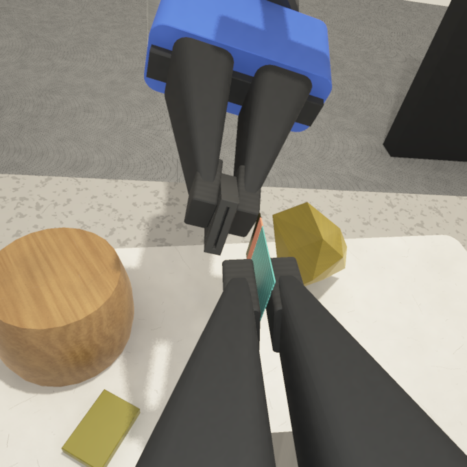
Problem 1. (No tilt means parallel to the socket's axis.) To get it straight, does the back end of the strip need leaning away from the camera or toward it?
Away from the camera

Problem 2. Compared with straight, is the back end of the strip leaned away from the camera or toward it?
Toward the camera

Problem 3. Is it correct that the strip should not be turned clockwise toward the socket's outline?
No

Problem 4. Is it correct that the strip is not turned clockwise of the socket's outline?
Yes

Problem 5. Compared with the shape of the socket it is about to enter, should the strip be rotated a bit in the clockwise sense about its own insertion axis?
Yes

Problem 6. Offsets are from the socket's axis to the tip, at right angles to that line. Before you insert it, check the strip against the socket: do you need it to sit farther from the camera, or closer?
Closer

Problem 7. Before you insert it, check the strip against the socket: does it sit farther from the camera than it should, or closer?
Farther

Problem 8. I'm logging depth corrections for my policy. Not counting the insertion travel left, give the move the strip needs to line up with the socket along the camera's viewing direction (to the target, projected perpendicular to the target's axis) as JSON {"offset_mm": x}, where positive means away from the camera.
{"offset_mm": -3}

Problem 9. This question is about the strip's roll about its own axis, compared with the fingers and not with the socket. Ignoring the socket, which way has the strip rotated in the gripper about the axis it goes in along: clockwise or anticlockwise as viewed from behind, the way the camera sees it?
clockwise

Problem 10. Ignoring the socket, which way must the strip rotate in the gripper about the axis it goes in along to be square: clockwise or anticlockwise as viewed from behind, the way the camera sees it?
anticlockwise

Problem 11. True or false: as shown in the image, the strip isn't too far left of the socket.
True
